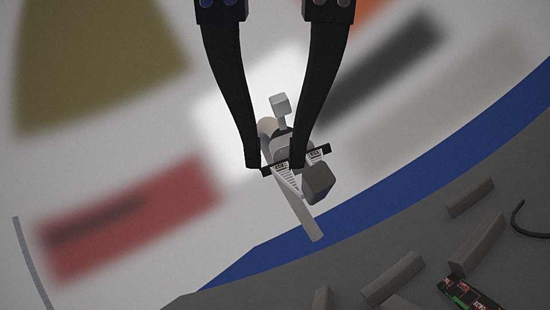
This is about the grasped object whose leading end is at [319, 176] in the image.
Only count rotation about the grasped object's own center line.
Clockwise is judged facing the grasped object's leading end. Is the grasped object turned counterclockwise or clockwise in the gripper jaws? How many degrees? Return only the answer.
10° counterclockwise
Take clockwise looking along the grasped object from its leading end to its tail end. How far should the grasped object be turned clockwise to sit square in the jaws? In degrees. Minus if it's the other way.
10
